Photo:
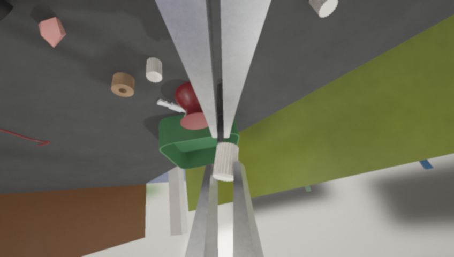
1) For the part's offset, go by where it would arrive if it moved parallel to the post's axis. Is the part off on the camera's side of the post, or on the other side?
the camera's side

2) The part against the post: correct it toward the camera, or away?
away

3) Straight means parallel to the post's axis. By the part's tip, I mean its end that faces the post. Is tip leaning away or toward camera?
away

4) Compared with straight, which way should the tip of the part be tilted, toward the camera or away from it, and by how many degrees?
Toward the camera, 7°

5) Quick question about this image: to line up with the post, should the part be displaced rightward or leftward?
It should be displaced leftward.

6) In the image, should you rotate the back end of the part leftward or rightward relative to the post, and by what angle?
Rightward, 6°

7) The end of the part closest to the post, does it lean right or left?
It leans right.

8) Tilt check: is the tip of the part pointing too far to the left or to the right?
right
